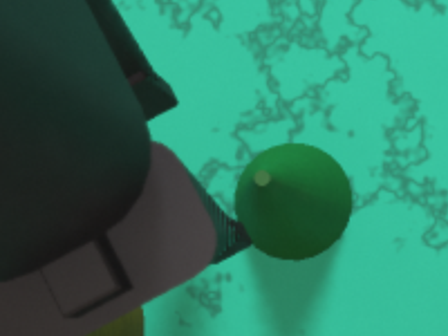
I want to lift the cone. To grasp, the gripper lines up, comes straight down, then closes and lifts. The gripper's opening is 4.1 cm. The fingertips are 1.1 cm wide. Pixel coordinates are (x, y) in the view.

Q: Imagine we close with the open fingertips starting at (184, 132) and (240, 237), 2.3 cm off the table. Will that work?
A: No
